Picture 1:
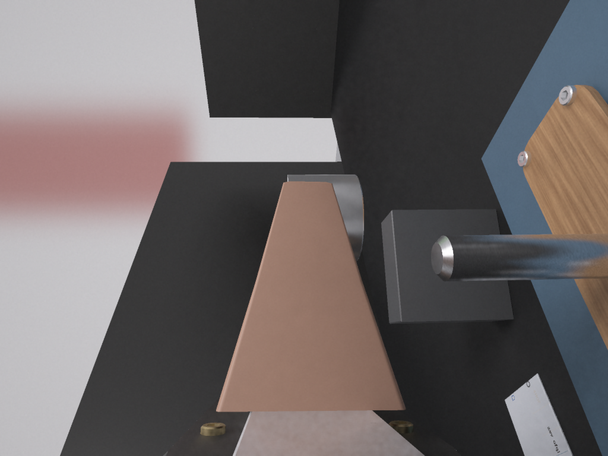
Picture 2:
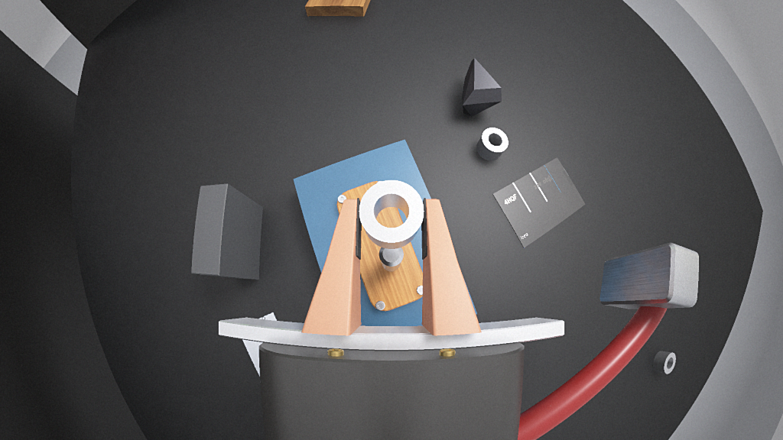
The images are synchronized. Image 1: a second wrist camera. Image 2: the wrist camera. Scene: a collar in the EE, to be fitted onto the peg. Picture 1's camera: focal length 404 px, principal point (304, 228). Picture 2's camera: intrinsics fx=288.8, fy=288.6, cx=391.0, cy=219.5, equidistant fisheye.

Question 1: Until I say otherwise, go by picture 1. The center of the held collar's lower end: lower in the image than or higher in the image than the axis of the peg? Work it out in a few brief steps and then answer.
Leading end at (355, 218), peg at (436, 258)
Gap along the axis ≈ 22.0 mm
Pushed straight on, it lands at (432, 217)
Its miss has a component of 40.8 px toward the top of the picture
Scale that way ≈ 3.59 px/mm
Offset = 40.8 / 3.59 = 11.4 mm
Final answer: Higher

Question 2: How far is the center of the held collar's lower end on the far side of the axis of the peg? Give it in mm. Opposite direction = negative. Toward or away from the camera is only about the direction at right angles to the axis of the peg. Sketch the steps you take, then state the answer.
Leading end at (355, 218), peg at (436, 258)
Gap along the axis ≈ 22.0 mm
Pushed straight on, it lands at (432, 217)
Its miss has a component of 3.4 px further from the camera
Scale that way ≈ 1.36 px/mm
Offset = 3.4 / 1.36 = 2.5 mm
Final answer: 2.5

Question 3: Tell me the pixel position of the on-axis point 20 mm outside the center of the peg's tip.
(364, 259)

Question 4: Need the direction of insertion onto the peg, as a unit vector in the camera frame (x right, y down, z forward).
[1.00, -0.01, 0.06]

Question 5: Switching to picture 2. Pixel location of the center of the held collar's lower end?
(391, 221)

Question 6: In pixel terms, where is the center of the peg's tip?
(391, 253)

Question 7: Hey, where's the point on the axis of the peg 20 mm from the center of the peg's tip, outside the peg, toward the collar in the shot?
(391, 248)

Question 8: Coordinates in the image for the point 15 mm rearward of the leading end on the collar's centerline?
(391, 213)

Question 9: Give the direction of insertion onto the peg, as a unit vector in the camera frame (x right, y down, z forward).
[0.00, 0.23, 0.97]

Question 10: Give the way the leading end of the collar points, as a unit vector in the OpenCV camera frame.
[0.00, 0.23, 0.97]

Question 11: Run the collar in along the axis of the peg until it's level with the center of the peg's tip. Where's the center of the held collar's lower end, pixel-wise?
(391, 231)
